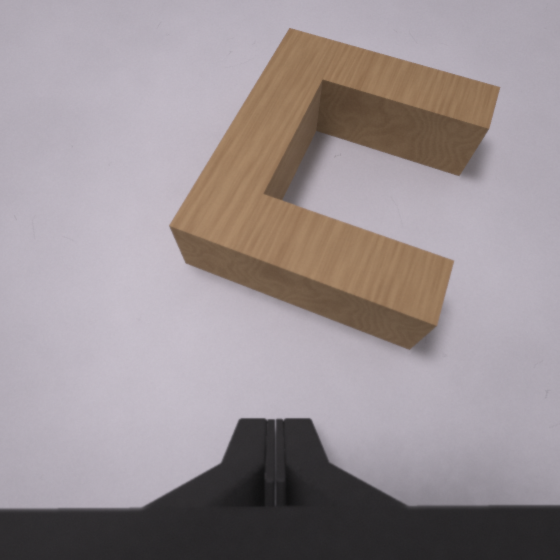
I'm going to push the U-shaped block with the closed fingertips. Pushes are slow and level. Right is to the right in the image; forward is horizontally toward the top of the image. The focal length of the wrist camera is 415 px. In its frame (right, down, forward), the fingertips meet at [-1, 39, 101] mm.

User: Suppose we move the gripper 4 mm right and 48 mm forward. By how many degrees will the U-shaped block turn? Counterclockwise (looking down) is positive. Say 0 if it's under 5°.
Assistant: 0
